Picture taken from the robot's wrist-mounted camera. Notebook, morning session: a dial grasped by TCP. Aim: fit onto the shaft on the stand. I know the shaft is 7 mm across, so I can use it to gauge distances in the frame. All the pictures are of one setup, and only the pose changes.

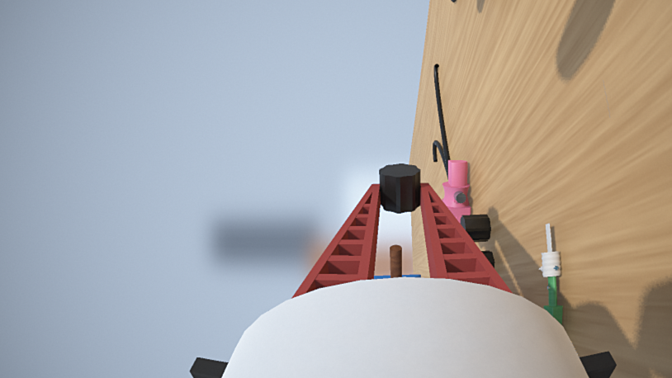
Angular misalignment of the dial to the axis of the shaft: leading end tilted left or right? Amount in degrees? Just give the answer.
0°
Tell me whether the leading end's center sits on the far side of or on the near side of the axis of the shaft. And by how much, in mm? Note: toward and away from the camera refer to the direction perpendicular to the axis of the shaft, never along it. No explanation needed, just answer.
1.8 mm to the far side
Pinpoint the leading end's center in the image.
(400, 205)
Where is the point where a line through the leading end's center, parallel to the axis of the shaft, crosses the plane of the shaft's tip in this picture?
(401, 246)
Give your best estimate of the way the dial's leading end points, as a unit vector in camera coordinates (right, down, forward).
[0.03, 0.92, 0.39]

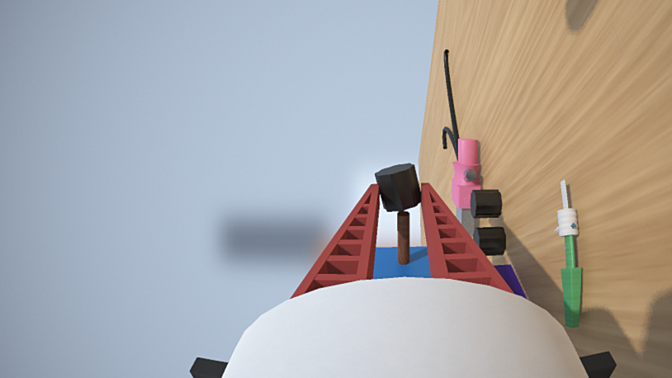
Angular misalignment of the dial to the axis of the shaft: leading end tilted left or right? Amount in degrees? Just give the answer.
13° right
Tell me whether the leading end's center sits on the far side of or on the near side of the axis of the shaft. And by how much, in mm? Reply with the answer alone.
0.1 mm to the near side
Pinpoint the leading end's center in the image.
(403, 204)
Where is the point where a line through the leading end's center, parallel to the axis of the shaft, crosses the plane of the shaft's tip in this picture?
(403, 213)
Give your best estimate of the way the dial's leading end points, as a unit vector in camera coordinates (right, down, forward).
[0.25, 0.94, 0.26]

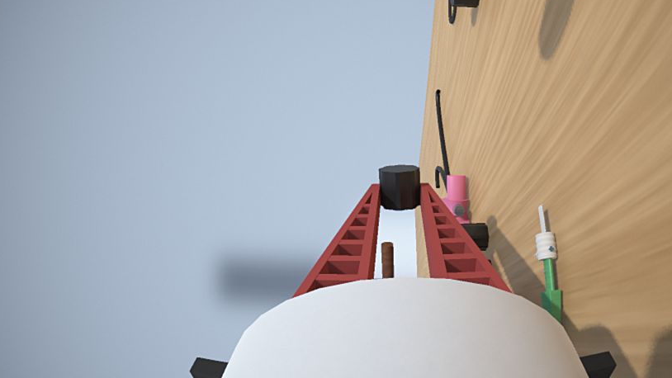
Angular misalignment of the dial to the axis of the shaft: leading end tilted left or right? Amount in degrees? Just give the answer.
1° right
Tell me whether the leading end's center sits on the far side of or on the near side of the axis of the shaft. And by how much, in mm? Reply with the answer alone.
1.3 mm to the far side
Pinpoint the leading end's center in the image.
(400, 205)
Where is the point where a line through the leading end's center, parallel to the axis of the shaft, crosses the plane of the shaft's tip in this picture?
(401, 242)
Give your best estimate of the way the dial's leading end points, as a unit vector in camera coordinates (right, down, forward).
[0.05, 0.96, 0.26]

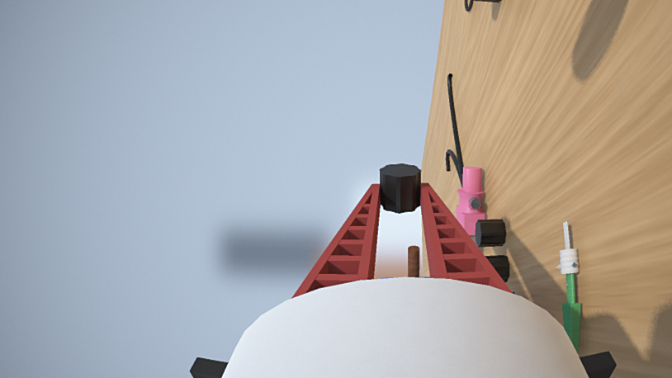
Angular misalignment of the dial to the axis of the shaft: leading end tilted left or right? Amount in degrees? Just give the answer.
1° left
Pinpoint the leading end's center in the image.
(400, 205)
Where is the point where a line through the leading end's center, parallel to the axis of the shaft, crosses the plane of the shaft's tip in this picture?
(400, 248)
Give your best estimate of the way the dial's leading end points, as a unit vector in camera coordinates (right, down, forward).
[0.01, 0.92, 0.39]

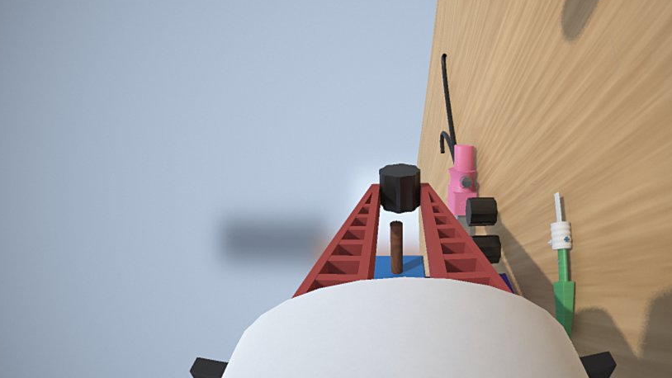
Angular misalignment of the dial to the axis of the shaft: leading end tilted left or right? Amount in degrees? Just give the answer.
0°
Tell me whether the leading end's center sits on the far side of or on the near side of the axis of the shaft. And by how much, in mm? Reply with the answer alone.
3.9 mm to the far side
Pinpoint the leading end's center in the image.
(400, 205)
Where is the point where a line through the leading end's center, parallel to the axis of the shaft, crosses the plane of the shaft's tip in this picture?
(400, 220)
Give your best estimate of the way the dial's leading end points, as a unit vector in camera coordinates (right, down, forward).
[0.03, 0.92, 0.39]

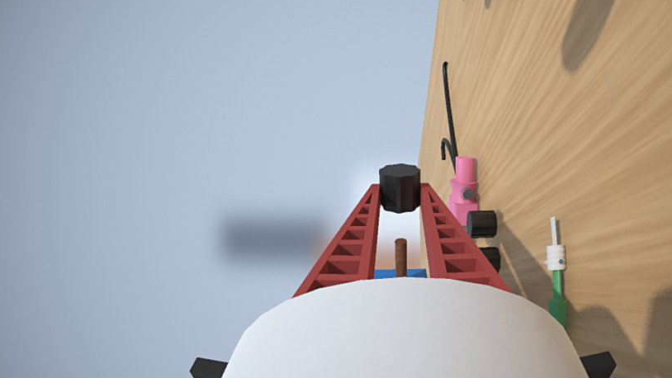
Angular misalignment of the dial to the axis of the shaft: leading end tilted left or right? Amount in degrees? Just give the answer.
0°
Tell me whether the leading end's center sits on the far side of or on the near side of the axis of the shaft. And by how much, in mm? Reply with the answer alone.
0.0 mm
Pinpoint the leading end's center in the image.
(400, 205)
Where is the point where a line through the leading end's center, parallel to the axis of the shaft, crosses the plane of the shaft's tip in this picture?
(400, 241)
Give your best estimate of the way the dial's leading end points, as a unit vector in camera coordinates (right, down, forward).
[0.03, 0.92, 0.39]

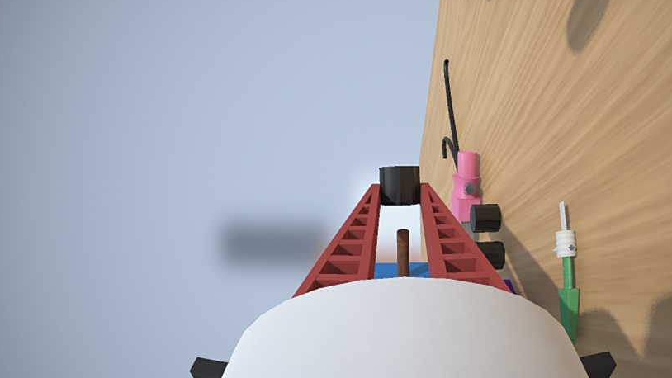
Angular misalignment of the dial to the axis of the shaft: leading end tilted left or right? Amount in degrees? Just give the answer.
1° right
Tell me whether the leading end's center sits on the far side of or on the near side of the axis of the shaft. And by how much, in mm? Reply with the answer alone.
1.6 mm to the far side
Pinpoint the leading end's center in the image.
(400, 204)
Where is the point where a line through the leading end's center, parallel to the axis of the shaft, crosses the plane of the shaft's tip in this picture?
(401, 230)
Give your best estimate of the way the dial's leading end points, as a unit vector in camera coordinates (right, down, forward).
[0.03, 1.00, 0.03]

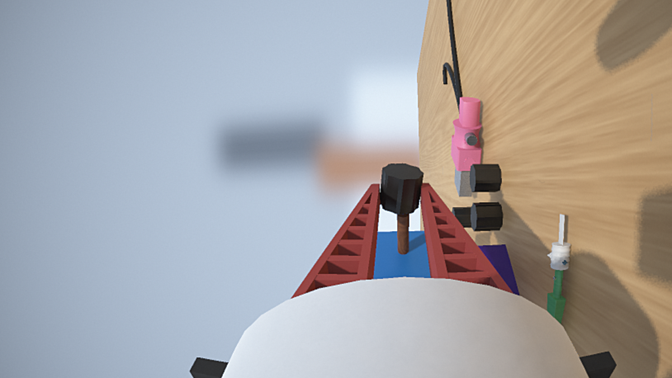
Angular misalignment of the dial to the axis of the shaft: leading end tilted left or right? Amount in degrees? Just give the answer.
7° left
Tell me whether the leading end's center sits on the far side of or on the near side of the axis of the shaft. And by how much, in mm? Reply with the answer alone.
0.0 mm
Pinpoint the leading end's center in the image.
(398, 204)
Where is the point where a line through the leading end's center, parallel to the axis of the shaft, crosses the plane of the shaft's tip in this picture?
(399, 213)
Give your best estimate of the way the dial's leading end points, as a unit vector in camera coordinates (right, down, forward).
[-0.09, 0.89, 0.45]
